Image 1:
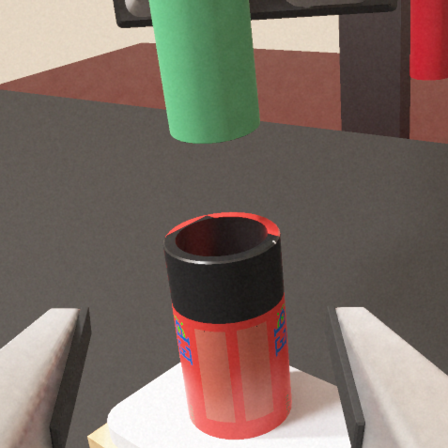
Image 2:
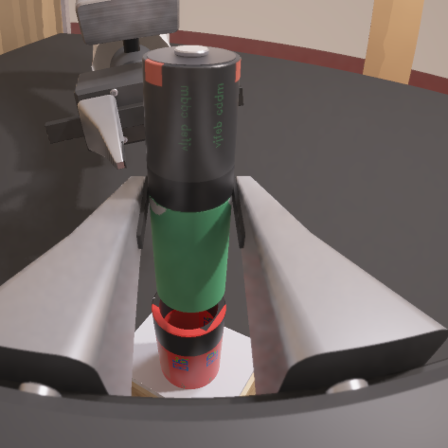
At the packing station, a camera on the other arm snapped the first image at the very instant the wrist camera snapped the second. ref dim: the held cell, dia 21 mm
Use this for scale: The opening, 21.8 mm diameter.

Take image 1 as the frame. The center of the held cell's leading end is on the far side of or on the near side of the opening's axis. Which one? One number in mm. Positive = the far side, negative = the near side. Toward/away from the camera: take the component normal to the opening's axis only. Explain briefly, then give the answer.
Image 1: lower end at (215, 127), opening at (221, 235)
Image 2: lower end at (190, 286), opening at (188, 305)
Let g be the gap along the axis, d the offset away from image 1's camera, and s the offset to the right in image 1
s ≈ 1.3 mm
In image 1 it looks 24.9 mm out along the axis: 0.91 g + 0.42 d = 24.9
In image 2 it looks 5.7 mm out along the axis: 0.58 g - 0.79 d - 0.18 s = 5.7
Solving: g = 23.0 mm, d = 9.4 mm
Final answer: 9.4
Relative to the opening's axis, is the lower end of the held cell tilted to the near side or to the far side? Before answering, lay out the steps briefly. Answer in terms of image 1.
If it were straight, the held cell would be seen about 74° from end-on
It's seen about 70° from end-on
Its top leans 74 - 70 = 4° to the near side, so its lower end points to the far side
Final answer: Far side
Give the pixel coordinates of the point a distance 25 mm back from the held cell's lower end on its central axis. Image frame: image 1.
(201, 17)
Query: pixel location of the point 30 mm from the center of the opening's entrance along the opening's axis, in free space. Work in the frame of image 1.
(207, 109)
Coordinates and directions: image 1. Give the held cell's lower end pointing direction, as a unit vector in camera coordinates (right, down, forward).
[0.10, 0.86, 0.50]
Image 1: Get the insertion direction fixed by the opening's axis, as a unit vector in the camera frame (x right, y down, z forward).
[0.09, 0.89, 0.44]
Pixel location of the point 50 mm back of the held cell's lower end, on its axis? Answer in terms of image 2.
(190, 139)
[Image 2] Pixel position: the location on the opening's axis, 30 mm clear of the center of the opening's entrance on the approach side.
(187, 250)
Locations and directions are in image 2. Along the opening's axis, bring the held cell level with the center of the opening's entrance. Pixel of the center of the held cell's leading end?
(191, 326)
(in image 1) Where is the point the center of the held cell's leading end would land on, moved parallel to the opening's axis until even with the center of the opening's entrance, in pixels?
(225, 218)
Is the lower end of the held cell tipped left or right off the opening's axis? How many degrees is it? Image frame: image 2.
0 degrees
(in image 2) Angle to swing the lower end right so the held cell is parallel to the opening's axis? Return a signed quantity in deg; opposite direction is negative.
0
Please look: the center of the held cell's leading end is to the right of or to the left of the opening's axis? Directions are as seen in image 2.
Right
